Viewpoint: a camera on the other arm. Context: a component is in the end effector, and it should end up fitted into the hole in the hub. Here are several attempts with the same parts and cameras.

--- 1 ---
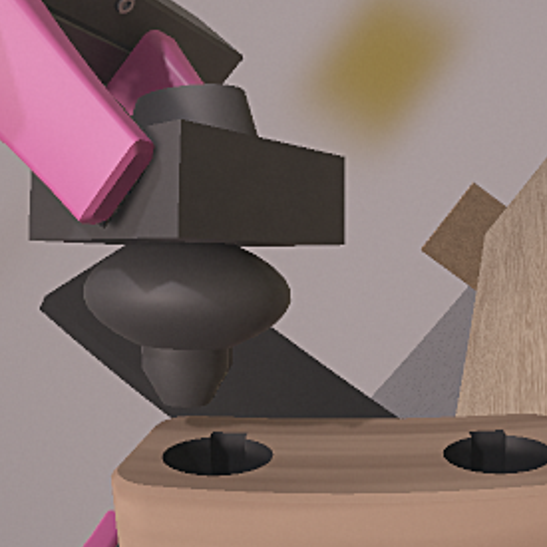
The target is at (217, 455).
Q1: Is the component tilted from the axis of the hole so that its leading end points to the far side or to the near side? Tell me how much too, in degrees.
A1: Near side, 5°

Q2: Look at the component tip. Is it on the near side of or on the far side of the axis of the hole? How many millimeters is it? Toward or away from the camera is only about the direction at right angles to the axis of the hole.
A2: Far side, 14.9 mm

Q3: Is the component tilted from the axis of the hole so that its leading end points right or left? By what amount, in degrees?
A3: Left, 1°

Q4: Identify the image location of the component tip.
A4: (186, 402)

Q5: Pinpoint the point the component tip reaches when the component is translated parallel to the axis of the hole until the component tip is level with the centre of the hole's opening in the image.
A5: (187, 426)

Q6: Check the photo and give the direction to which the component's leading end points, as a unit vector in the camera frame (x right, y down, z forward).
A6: [0.01, 0.99, -0.12]

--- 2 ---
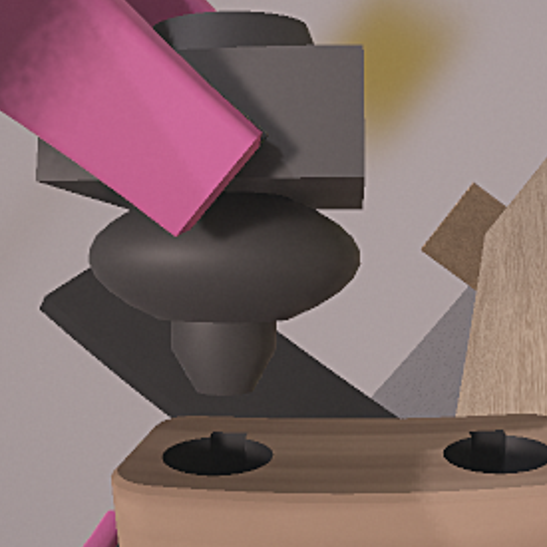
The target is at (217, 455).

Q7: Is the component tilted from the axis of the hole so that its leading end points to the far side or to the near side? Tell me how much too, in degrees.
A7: Near side, 6°

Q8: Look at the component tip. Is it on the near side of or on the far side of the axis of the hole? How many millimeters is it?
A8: Near side, 5.5 mm

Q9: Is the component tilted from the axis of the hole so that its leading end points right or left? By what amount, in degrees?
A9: Left, 1°

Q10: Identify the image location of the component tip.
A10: (224, 390)

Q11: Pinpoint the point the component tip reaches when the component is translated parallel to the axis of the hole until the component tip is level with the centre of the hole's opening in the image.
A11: (228, 467)

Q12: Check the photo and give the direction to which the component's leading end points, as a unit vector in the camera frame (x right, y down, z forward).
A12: [0.01, 0.99, -0.13]

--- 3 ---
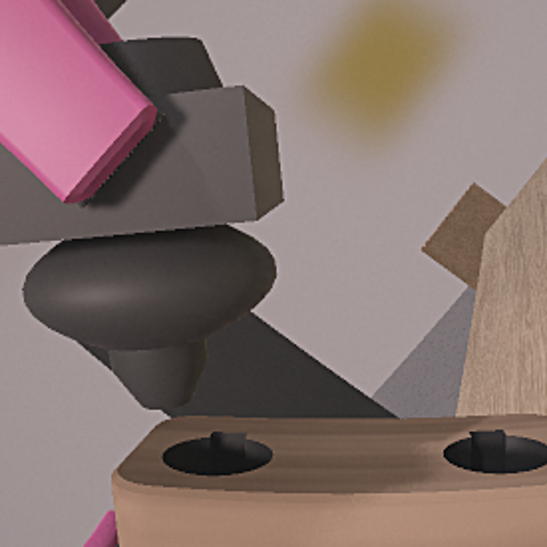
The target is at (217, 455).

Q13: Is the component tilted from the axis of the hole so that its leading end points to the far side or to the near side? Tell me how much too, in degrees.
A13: Far side, 2°

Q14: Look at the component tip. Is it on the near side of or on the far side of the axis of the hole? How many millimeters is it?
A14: Far side, 2.2 mm

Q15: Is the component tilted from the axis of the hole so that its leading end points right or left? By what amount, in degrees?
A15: Right, 6°

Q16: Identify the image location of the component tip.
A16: (166, 400)

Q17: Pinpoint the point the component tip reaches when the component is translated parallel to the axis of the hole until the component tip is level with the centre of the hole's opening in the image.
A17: (170, 451)

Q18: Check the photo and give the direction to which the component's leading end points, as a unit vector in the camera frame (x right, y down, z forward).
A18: [0.10, 0.99, 0.04]

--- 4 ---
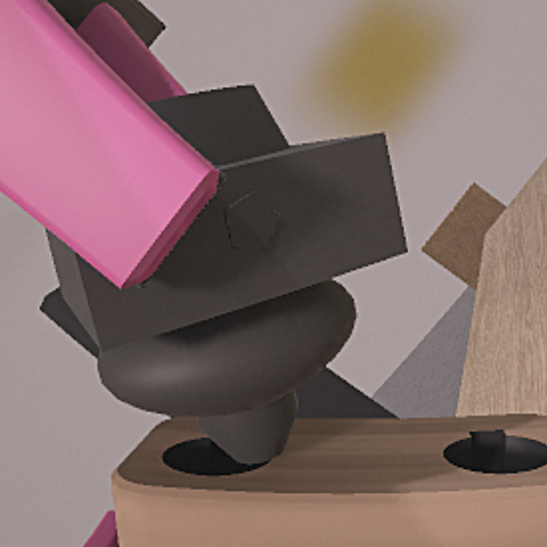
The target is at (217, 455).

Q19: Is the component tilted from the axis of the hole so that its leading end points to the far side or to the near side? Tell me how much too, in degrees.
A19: Far side, 6°

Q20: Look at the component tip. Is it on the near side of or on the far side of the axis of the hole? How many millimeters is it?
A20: Near side, 1.5 mm

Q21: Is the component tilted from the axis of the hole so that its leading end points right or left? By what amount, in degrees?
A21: Right, 12°

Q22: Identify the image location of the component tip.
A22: (259, 450)

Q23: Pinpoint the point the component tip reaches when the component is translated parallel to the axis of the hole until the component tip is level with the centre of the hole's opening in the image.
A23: (259, 457)

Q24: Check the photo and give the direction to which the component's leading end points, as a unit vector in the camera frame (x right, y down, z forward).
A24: [0.20, 0.97, 0.11]

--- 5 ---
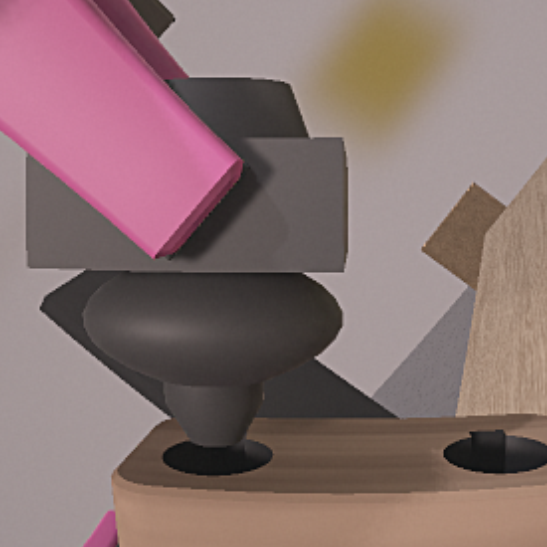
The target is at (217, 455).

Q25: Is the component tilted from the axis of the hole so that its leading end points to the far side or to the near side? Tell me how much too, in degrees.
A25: 0°

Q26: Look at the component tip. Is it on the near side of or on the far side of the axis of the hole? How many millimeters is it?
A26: 0.0 mm

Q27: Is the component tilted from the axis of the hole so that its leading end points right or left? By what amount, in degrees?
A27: 0°

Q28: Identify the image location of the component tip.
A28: (216, 437)

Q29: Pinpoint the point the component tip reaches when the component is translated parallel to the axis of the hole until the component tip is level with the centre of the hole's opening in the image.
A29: (217, 455)

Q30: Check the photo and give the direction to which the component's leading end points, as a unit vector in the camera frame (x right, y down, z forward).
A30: [0.01, 1.00, -0.03]

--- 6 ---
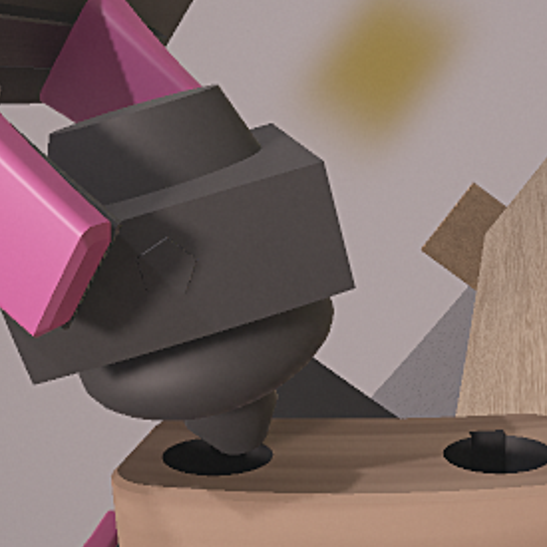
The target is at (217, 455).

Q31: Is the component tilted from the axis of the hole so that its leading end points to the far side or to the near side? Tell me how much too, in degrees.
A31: Far side, 15°

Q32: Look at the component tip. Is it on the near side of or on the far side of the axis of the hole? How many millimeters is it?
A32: Far side, 2.9 mm

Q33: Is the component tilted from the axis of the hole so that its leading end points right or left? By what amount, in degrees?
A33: Right, 16°

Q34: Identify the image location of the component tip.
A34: (242, 438)

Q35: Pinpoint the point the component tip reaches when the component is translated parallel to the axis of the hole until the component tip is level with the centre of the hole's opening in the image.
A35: (242, 448)

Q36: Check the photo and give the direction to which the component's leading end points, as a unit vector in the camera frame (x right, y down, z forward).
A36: [0.22, 0.94, 0.26]

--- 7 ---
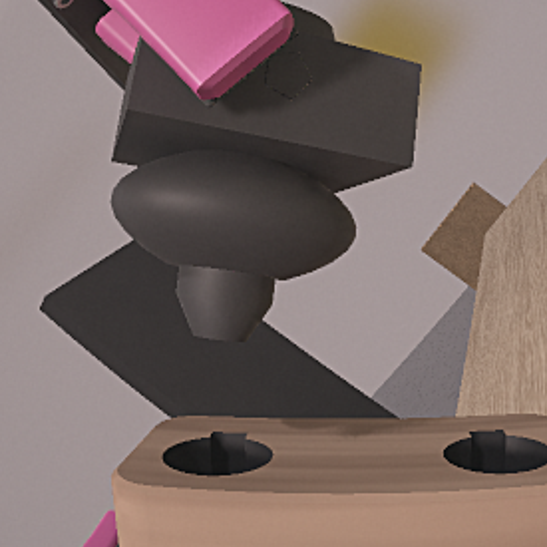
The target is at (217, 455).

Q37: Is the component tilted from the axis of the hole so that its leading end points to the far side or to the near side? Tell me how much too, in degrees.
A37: Near side, 8°

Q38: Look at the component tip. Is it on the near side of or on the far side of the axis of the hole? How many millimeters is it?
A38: Far side, 3.3 mm

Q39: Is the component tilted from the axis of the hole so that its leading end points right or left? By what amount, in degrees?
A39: Left, 8°

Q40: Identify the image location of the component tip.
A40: (219, 338)

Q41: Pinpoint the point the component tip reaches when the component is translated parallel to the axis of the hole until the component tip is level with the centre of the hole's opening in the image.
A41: (224, 447)

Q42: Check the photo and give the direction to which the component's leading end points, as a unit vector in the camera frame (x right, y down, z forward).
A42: [-0.11, 0.98, -0.19]

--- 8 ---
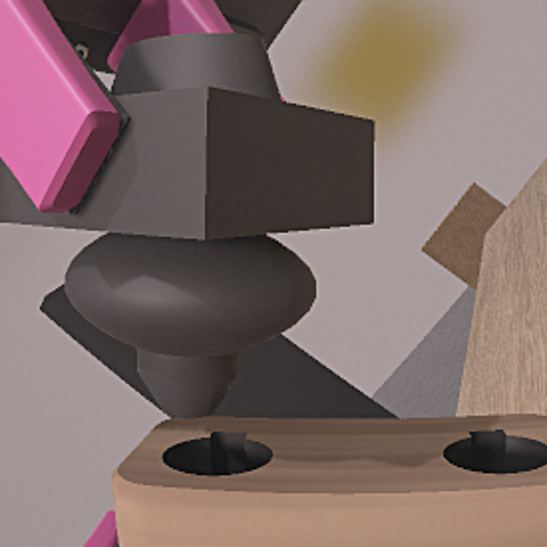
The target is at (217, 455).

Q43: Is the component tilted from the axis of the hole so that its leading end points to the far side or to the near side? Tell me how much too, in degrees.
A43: Far side, 2°

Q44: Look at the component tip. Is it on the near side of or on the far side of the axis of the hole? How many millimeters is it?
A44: Near side, 1.9 mm

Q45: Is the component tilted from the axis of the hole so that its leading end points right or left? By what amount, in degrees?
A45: Left, 1°

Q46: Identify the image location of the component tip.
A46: (190, 409)

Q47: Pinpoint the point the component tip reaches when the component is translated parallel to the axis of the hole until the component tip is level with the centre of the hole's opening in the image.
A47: (193, 460)

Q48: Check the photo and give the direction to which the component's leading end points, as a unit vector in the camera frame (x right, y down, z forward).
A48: [-0.01, 1.00, 0.00]
